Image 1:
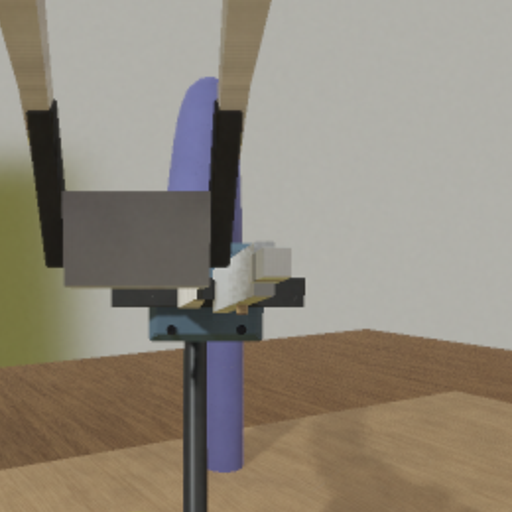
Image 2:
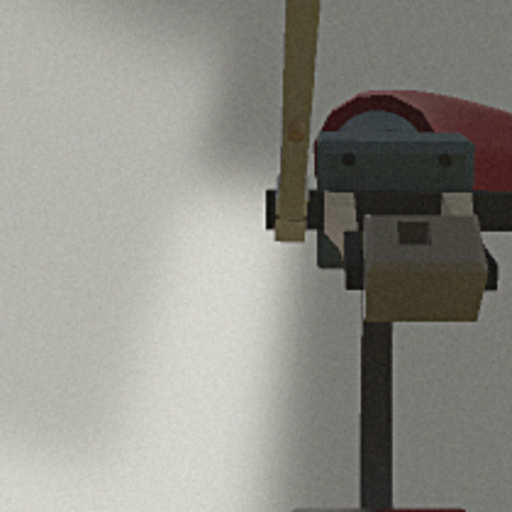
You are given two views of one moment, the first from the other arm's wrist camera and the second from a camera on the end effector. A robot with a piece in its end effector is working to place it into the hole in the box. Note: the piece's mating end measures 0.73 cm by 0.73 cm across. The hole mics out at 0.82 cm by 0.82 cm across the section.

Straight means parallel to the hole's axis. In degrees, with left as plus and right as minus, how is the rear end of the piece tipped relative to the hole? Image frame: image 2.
-4°

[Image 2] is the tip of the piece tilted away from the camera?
yes

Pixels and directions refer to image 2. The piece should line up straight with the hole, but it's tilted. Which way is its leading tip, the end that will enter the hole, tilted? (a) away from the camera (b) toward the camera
a

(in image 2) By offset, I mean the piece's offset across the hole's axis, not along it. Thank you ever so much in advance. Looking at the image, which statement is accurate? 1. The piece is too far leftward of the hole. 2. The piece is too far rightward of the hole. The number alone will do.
1

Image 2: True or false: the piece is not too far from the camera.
True
